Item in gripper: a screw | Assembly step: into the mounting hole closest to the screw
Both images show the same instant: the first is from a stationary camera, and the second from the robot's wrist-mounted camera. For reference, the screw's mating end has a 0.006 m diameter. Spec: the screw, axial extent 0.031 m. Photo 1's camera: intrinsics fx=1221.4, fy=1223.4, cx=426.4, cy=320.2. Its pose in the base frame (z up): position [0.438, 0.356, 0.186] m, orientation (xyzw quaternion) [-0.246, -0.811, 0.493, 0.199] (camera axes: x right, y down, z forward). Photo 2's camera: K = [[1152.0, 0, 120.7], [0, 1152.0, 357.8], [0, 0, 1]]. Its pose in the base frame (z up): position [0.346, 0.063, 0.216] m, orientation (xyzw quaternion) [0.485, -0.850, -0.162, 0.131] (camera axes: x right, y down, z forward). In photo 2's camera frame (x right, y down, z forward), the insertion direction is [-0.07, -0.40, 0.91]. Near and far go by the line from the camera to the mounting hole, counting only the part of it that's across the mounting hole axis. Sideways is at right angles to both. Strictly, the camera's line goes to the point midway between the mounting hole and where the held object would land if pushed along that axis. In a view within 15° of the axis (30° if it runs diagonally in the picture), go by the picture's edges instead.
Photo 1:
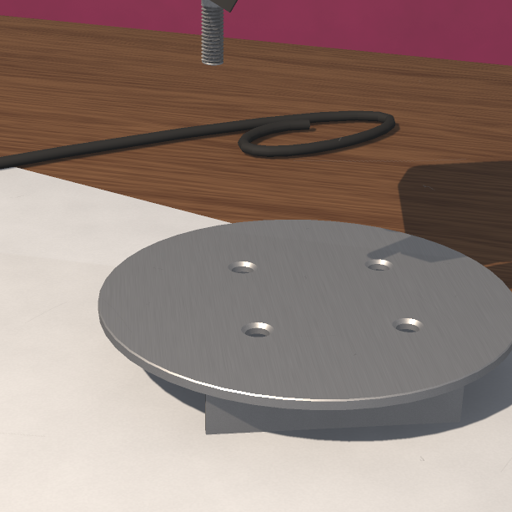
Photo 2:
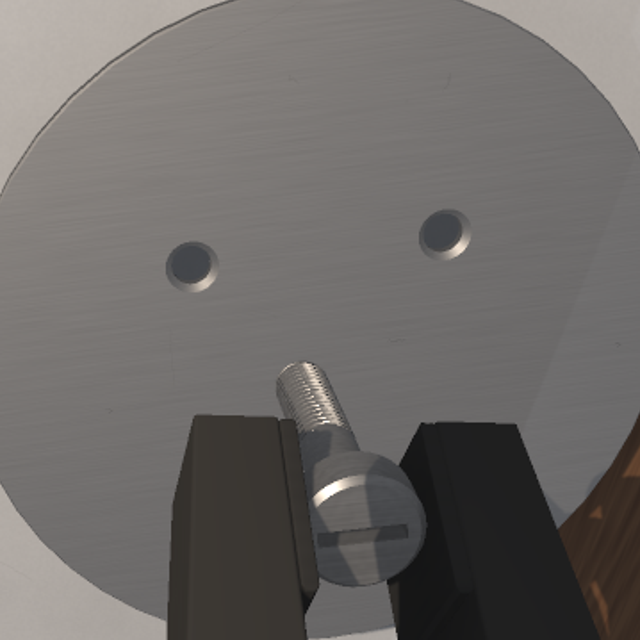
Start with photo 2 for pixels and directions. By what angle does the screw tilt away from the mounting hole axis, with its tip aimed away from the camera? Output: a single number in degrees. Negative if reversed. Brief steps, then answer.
Tip at [300, 384]
30 mm back along its center line: [360, 529]
If it were straight, that would be at [372, 529]
The difference has a component of 4.6 px nearer to the camera
At about 9.55 px/mm, that's 4.6 / 9.55 = 0.5 mm
Its tail end leans asin(0.5 / 30) = 1° that way, so its tip points further from the camera
Final answer: 1
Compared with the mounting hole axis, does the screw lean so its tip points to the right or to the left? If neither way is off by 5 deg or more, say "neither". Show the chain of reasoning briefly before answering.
Tip at [300, 384]
30 mm back along its center line: [360, 529]
If it were straight, that would be at [372, 529]
The difference has a component of 11.5 px to the left
At about 11.59 px/mm, that's 11.5 / 11.59 = 1.0 mm
Its tail end leans asin(1.0 / 30) = 2° that way, so its tip points to the right
Final answer: neither
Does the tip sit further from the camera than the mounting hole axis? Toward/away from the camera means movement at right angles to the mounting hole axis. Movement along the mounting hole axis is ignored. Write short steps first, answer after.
Photo 2: tip at [300, 384], mounting hole at [192, 267]
Photo 1: tip at [212, 62], mounting hole at [257, 329]
Let g be the gap along the axis, d the offset away from photo 2's camera, and s the offset to the right in photo 2
s ≈ 7.3 mm
In photo 2 it looks 16.4 mm out along the axis: 0.35 g + 0.93 d - 0.05 s = 16.4
In photo 1 it looks 70.8 mm out along the axis: 0.89 g + 0.18 d + 0.41 s = 70.8
Solving: g = 78.5 mm, d = -11.5 mm
Final answer: no
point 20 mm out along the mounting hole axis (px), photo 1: [259, 267]
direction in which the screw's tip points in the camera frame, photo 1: [-0.08, 0.88, 0.47]
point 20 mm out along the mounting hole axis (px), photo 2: [207, 308]
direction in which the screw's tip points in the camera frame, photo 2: [-0.03, -0.40, 0.92]
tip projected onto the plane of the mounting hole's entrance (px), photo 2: [206, 193]
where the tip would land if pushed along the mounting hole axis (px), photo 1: [211, 325]
